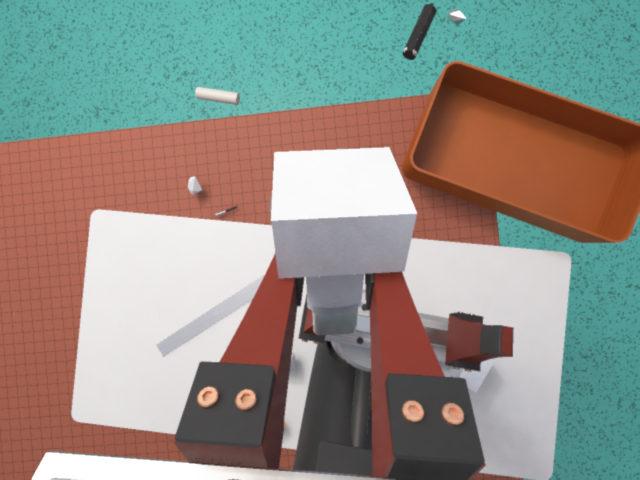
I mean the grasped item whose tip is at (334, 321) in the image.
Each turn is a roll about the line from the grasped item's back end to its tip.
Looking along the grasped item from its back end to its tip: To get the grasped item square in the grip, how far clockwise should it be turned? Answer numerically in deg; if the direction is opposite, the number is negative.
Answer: 8
